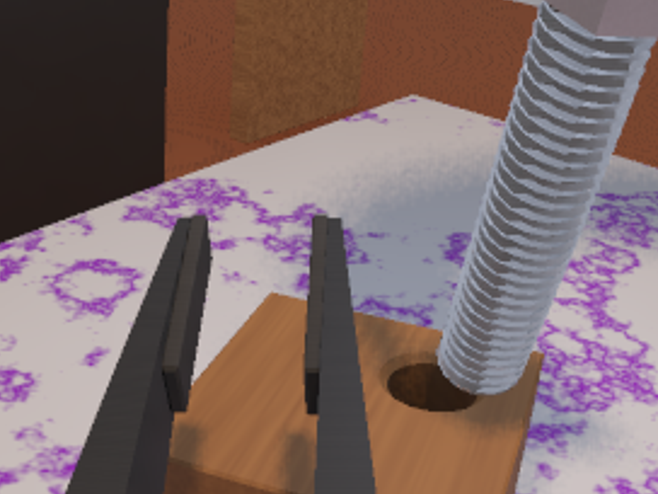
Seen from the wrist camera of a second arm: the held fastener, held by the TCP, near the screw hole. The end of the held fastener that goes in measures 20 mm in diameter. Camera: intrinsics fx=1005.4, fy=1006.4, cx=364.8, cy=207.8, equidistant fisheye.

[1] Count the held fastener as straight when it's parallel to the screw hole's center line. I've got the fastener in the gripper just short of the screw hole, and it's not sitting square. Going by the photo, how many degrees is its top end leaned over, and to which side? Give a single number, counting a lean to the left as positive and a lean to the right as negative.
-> -6.1°
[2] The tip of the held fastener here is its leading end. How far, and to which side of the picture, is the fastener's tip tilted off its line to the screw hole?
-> 6.1° to the left
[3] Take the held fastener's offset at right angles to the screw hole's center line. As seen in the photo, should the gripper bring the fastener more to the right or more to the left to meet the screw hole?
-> It should bring it more to the left.
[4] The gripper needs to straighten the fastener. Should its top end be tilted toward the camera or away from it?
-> away
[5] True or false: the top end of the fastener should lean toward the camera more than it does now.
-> False
